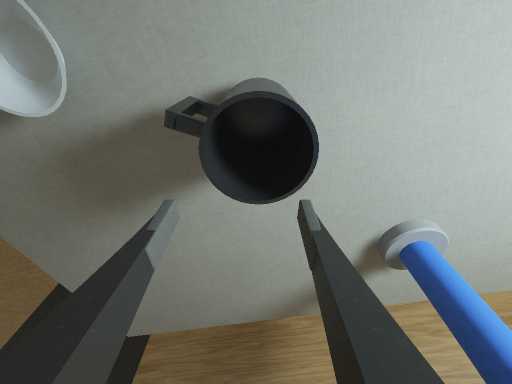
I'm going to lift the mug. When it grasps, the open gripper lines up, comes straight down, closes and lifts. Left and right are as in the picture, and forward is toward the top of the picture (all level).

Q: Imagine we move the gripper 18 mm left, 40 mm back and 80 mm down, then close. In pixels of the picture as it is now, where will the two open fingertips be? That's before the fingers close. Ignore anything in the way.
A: (194, 190) and (261, 190)

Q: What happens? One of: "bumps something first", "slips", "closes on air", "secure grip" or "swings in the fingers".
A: closes on air
